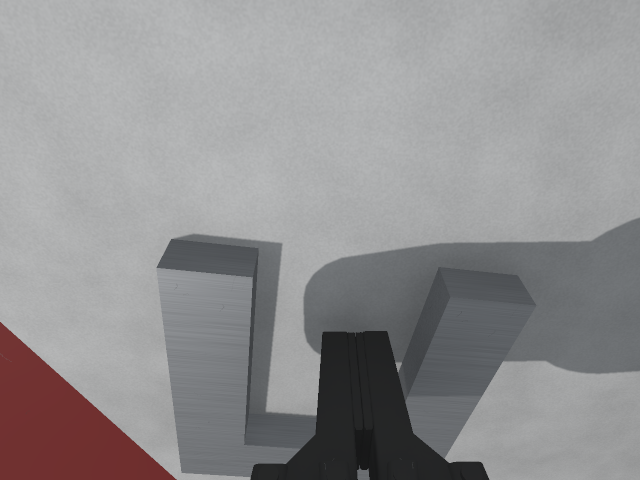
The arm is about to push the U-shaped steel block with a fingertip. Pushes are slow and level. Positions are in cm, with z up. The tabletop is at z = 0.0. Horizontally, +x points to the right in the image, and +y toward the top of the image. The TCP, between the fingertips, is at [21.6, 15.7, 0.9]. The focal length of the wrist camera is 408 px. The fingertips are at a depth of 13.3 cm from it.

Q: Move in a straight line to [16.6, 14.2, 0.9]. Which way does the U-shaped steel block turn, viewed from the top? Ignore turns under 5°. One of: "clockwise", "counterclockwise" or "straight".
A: counterclockwise
